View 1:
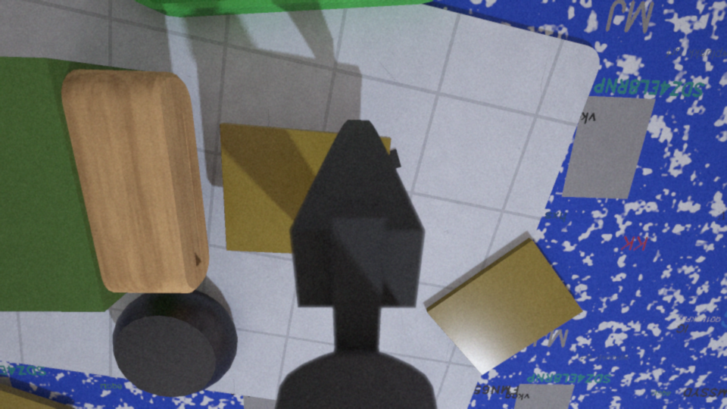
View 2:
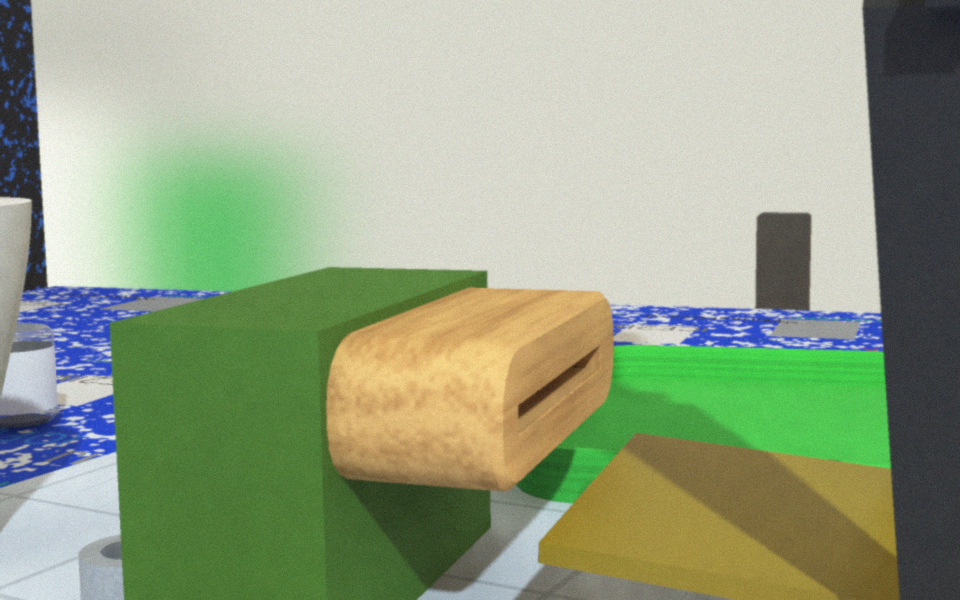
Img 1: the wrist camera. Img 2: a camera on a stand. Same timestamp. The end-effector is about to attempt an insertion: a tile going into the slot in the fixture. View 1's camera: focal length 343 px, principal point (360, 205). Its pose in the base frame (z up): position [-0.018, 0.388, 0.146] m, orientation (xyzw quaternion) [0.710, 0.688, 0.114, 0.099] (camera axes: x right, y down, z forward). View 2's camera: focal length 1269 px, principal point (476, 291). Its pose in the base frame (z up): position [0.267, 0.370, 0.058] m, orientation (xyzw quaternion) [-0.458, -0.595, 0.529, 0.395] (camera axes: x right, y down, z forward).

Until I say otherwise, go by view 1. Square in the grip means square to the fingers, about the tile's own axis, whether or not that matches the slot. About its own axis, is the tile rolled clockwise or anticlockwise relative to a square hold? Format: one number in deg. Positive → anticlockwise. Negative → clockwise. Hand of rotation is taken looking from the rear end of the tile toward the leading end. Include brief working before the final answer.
Across its leading end, its midline runs from (220, 123) to (227, 248)
Square in the fingers, that would run from (218, 125) to (229, 244)
So it's rolled about 7° clockwise
Answer: -7
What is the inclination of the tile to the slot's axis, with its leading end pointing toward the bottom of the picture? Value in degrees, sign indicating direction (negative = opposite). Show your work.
Leading end at (224, 190)
30 mm back along its center line: (287, 194)
If it were straight, that would be at (287, 191)
The difference has a component of 3.0 px toward the bottom of the picture
At about 2.06 px/mm, that's 3.0 / 2.06 = 1.5 mm
Its rear end leans asin(1.5 / 30) = 3° that way, so its leading end points toward the top of the picture
Answer: -3
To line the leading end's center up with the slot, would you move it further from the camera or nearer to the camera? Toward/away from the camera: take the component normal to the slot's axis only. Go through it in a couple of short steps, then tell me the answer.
View 1: leading end at (224, 190), slot at (190, 193)
View 2: leading end at (591, 490), slot at (564, 385)
Let g be the gap along the axis, d the offset away from view 1's camera, and s the offset downward in view 1
s ≈ -1.7 mm
In view 1 it looks 14.6 mm out along the axis: 0.91 g + 0.42 d = 14.6
In view 2 it looks 20.8 mm across the axis (down is positive): 1.0 d - 0.06 s = 20.8
Solving: g = 6.5 mm, d = 20.7 mm
Answer: nearer
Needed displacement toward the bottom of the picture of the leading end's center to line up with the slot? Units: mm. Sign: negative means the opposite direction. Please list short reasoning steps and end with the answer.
Leading end at (224, 190), slot at (190, 193)
Gap along the axis ≈ 6.6 mm
Pushed straight in, it lands at (210, 190)
Its miss has a component of 3.8 px toward the top of the picture
Scale that way ≈ 2.23 px/mm
Offset = 3.8 / 2.23 = 1.7 mm
Answer: 1.7
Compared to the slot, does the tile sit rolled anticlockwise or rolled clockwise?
anticlockwise
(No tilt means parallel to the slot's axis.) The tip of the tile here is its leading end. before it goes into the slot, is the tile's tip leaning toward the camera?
yes
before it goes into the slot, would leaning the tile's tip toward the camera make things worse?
yes
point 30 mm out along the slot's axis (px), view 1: (262, 194)
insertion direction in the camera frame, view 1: [-1.00, -0.02, -0.03]
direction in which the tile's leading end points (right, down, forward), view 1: [-0.99, -0.06, -0.11]
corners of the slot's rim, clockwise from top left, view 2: (518, 406), (600, 345), (600, 368), (518, 435)
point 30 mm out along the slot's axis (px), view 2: (712, 392)
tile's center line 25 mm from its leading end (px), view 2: (715, 510)
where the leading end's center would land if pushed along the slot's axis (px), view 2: (560, 488)
